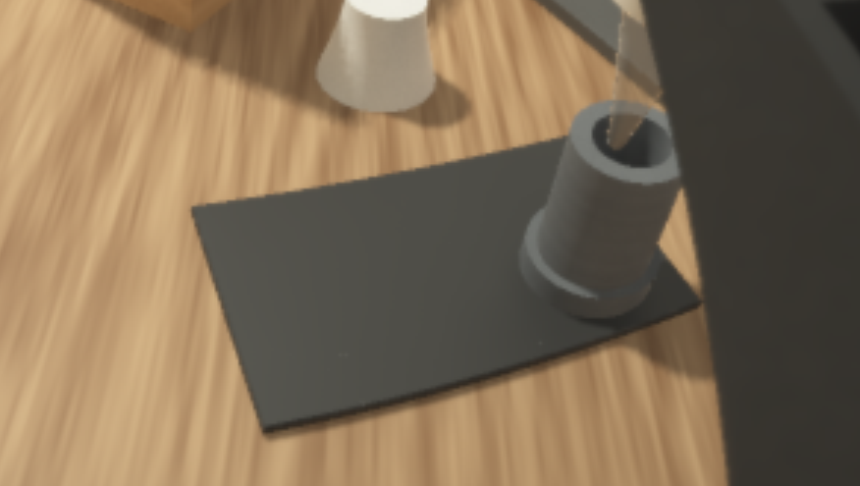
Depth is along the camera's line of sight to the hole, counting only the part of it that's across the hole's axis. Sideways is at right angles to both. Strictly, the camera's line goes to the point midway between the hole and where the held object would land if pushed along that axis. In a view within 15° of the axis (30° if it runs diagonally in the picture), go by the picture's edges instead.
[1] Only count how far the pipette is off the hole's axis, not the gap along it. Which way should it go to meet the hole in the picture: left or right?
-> Right

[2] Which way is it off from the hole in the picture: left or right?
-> Left

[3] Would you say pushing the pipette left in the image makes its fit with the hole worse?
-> Yes

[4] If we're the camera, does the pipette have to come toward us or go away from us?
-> away from us

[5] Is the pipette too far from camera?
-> No

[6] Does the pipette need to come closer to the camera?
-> No.

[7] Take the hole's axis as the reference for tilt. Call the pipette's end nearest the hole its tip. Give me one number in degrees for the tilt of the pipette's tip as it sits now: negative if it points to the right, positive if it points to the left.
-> +3°

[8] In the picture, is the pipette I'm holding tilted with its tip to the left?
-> Yes
